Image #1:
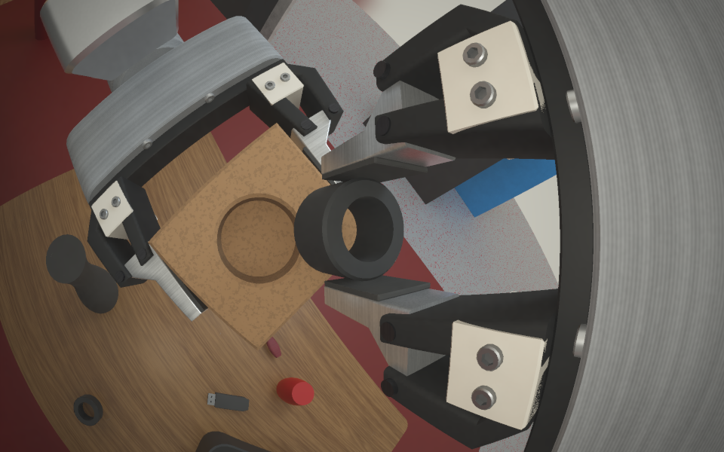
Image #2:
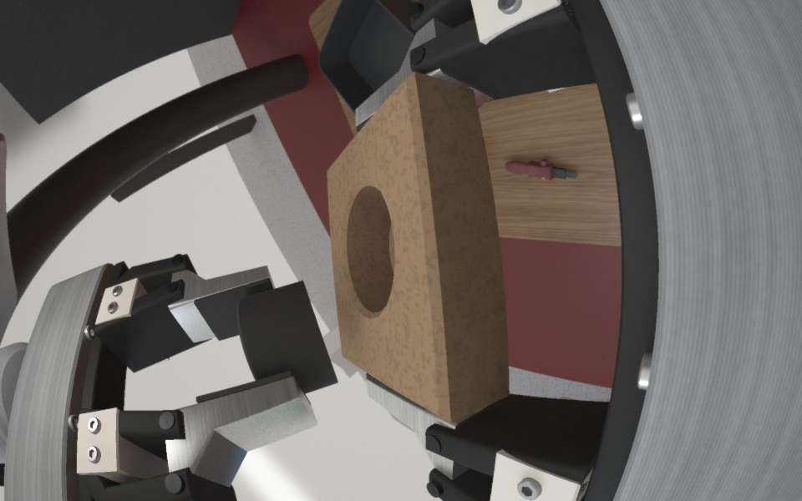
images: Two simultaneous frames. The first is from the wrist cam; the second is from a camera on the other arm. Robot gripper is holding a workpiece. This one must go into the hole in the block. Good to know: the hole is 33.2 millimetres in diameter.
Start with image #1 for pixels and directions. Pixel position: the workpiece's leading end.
x=334, y=229
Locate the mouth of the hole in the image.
x=259, y=240
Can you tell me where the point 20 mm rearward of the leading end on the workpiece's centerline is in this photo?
x=369, y=229
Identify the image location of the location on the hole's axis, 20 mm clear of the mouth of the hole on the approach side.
x=261, y=244
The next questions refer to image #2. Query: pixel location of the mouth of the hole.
x=362, y=249
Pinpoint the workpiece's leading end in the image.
x=319, y=331
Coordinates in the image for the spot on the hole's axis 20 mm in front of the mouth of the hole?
x=285, y=253
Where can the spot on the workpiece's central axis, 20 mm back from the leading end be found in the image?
x=256, y=351
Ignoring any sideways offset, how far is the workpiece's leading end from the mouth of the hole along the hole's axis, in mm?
10.1 mm
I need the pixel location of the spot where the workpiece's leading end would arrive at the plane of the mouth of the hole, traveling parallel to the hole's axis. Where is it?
x=351, y=327
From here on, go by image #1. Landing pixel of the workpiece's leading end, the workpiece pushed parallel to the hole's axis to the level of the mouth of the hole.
x=326, y=229
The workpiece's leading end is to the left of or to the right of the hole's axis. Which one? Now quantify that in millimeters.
right, 26.6 mm
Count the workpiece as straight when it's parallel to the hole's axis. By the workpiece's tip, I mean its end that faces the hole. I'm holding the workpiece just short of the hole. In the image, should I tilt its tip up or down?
Up
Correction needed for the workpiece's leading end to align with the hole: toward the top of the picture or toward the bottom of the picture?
down
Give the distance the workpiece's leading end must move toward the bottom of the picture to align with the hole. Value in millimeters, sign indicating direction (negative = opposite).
4.2
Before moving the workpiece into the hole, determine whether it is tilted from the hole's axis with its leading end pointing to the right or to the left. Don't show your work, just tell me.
left
